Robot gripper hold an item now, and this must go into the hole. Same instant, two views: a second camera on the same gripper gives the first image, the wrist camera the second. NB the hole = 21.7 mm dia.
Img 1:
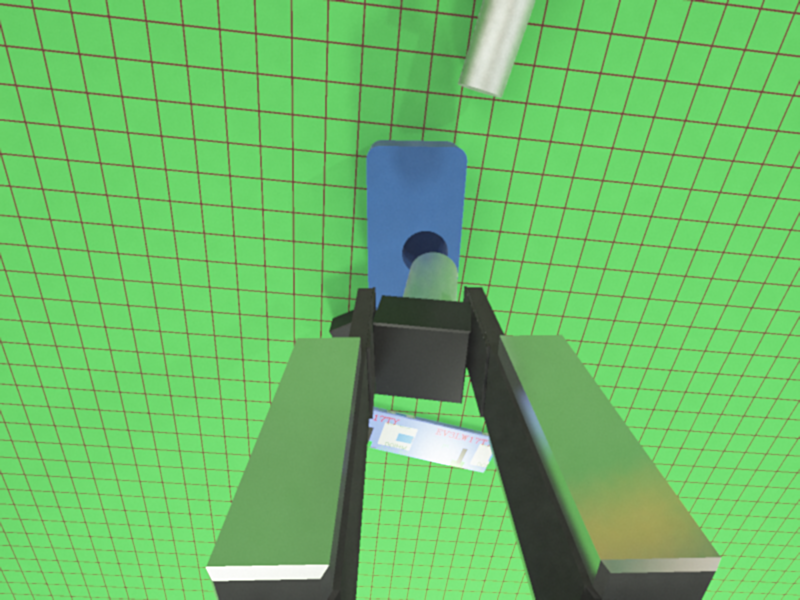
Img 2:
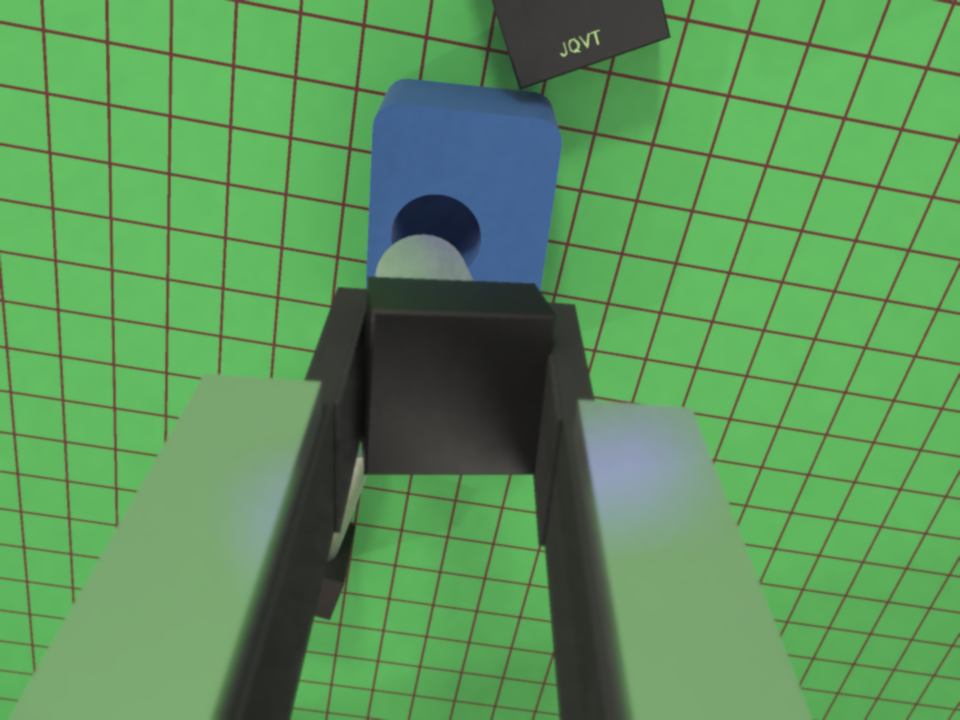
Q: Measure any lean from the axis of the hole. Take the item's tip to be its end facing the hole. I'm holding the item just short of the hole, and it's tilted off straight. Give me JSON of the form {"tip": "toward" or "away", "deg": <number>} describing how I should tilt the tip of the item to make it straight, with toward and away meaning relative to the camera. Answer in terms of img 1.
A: {"tip": "away", "deg": 4}

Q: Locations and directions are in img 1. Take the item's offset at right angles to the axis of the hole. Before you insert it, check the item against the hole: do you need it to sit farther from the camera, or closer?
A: Closer

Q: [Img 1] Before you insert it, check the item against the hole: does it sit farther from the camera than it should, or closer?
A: Farther

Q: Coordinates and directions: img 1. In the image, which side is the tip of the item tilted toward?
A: Right
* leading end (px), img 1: x=433, y=274
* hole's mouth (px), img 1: x=425, y=253
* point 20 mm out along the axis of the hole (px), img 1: x=428, y=268
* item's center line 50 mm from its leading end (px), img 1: x=421, y=348
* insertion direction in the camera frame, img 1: [-0.01, -0.43, 0.90]
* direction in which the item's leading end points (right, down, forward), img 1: [0.14, -0.52, 0.84]
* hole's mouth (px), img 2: x=436, y=237
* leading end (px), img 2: x=421, y=279
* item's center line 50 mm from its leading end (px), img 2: x=451, y=375
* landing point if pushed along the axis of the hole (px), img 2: x=428, y=236
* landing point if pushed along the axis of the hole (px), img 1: x=428, y=253
